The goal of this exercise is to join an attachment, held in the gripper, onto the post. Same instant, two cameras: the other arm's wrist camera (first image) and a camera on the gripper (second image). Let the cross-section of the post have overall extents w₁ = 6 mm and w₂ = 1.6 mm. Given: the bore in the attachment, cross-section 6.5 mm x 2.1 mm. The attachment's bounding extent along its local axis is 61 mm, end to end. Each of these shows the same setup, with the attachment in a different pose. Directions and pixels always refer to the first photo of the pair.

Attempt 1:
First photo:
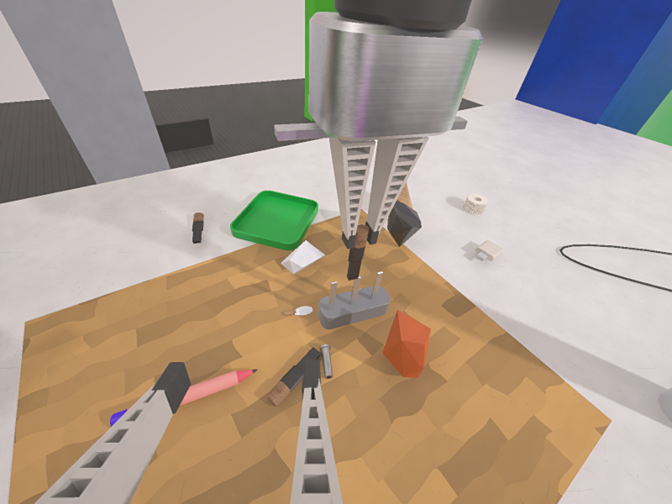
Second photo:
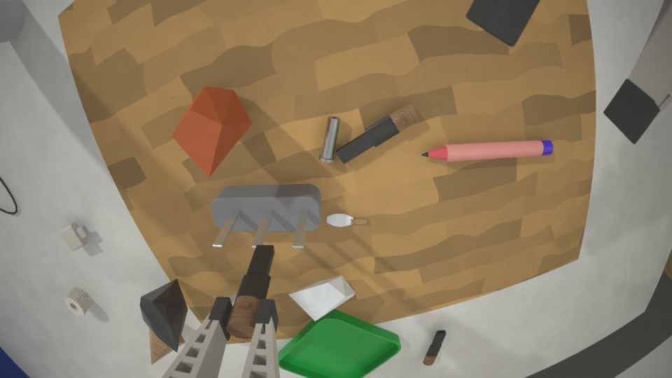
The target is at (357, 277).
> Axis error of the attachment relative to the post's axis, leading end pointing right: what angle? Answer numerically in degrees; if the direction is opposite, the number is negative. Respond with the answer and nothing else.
0

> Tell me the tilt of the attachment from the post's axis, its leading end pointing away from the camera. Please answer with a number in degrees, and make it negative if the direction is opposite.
0

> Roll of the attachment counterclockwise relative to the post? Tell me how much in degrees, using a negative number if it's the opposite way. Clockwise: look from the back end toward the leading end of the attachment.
0

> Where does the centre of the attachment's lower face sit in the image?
(352, 277)

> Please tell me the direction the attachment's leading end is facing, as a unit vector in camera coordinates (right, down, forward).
[-0.08, 0.73, 0.68]

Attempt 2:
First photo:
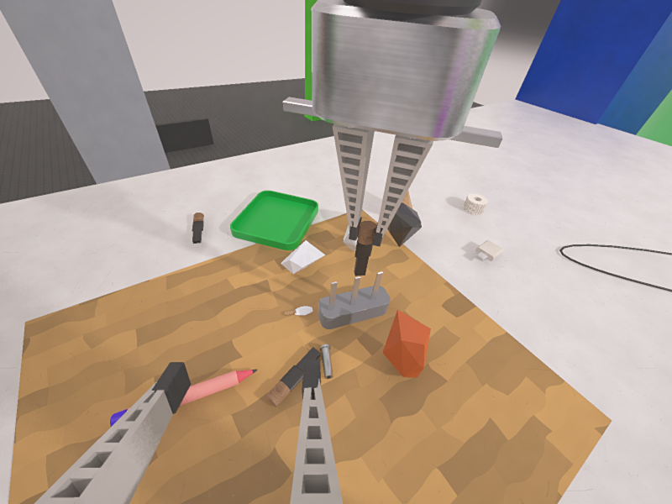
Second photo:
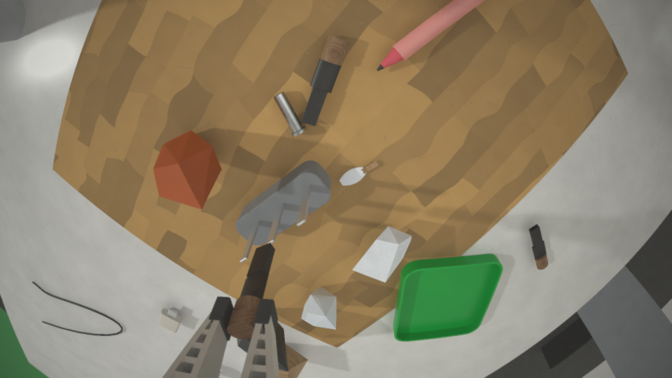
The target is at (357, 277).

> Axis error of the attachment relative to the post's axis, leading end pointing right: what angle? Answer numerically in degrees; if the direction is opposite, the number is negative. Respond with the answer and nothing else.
1

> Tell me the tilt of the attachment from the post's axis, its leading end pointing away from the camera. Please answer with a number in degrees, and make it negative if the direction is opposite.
3

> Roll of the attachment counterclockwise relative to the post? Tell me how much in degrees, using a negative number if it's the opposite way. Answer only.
-11

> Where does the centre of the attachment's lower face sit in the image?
(359, 273)

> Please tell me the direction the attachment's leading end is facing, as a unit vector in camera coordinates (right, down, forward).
[-0.05, 0.70, 0.72]

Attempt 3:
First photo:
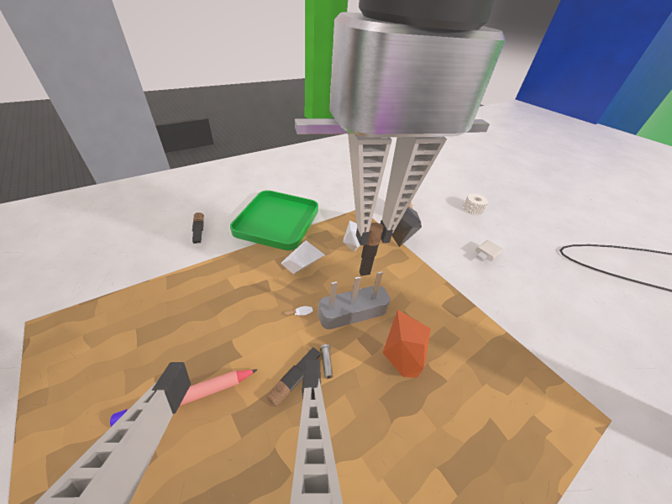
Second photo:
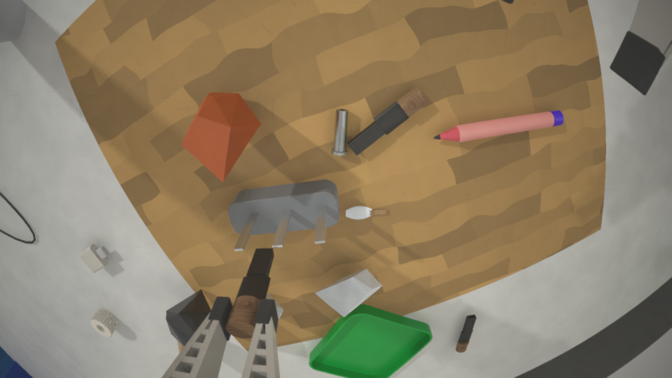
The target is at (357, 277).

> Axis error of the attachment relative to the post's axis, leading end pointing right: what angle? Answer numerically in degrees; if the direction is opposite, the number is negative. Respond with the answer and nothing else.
-1

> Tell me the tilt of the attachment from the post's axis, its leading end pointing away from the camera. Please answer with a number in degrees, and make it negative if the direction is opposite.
3

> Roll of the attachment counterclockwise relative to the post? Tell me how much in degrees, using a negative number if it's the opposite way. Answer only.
-5

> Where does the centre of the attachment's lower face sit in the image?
(364, 273)

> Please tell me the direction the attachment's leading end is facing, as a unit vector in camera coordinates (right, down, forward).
[-0.08, 0.69, 0.72]

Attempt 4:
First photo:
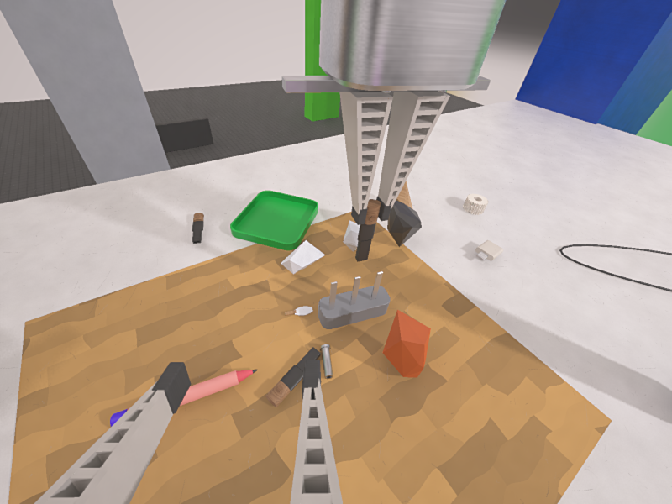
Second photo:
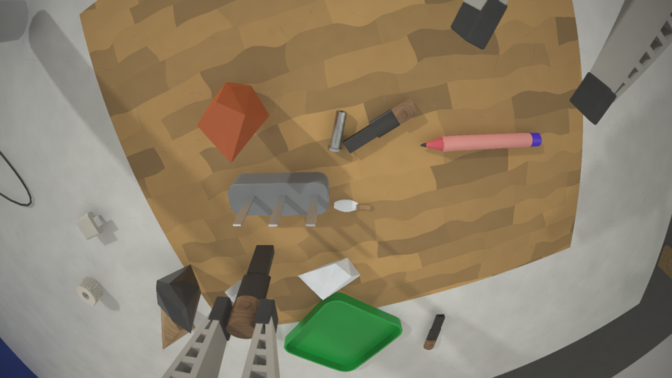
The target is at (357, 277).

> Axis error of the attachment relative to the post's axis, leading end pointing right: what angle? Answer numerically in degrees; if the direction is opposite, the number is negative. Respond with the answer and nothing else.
0

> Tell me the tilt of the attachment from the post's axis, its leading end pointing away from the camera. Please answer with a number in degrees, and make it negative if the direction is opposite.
0

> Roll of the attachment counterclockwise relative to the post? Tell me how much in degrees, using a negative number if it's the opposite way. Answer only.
0

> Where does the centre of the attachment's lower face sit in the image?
(361, 259)

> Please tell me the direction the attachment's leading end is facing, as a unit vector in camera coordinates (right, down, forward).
[-0.08, 0.73, 0.68]

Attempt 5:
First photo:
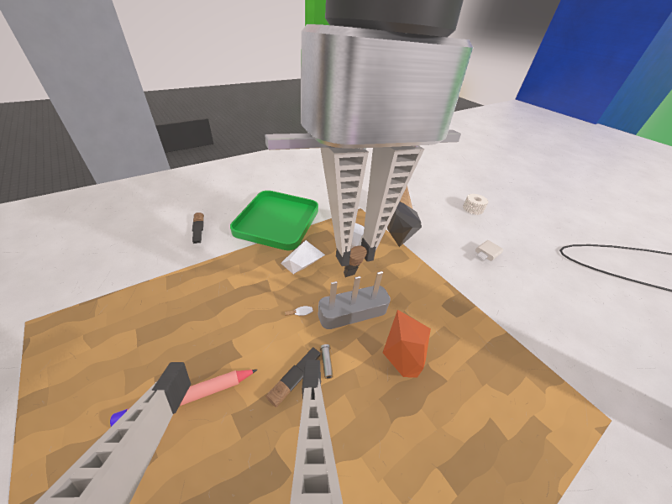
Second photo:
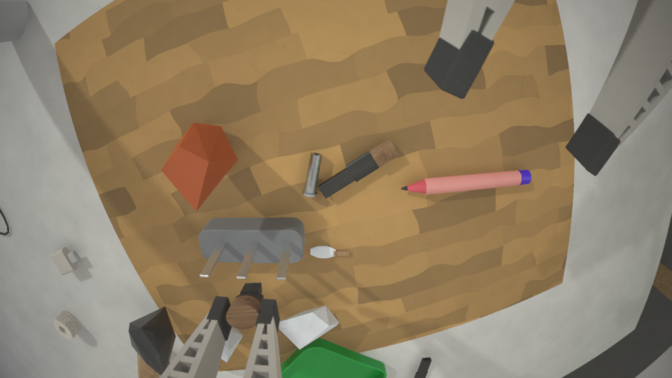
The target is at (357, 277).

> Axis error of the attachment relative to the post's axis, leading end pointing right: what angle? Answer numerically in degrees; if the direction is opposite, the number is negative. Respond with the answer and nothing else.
-5

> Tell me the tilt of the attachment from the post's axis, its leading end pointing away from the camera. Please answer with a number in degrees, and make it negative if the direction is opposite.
26

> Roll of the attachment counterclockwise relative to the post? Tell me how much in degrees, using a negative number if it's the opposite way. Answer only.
1

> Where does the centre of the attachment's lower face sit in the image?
(349, 273)

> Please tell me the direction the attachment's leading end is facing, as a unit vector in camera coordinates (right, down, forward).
[-0.07, 0.34, 0.94]
